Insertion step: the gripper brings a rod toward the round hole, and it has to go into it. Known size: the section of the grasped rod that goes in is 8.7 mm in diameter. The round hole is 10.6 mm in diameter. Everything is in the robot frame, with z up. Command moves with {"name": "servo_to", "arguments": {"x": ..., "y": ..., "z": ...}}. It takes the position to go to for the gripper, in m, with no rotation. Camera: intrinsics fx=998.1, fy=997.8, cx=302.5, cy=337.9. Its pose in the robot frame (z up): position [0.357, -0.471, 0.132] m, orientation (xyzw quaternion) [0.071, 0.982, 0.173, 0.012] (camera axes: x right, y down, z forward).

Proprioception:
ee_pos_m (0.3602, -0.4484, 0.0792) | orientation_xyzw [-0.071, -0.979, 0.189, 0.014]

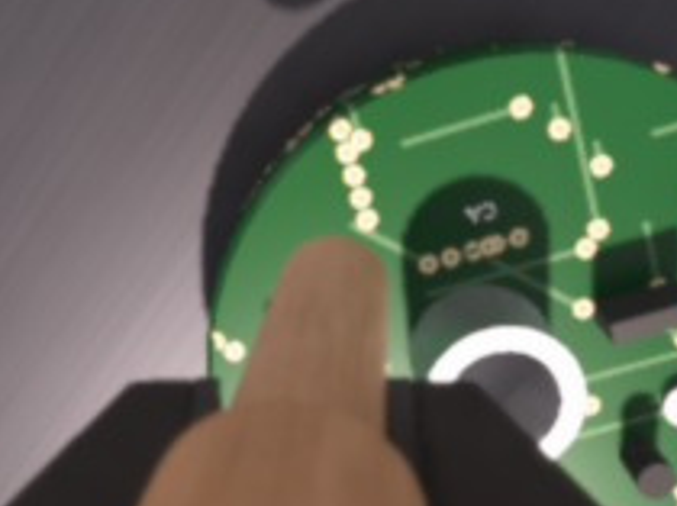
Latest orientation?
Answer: [-0.071, -0.979, 0.189, 0.014]
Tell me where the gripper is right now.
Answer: (0.3602, -0.4484, 0.0792)
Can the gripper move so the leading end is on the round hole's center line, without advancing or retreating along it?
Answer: {"name": "servo_to", "arguments": {"x": 0.3468, "y": -0.4340, "z": 0.0792}}
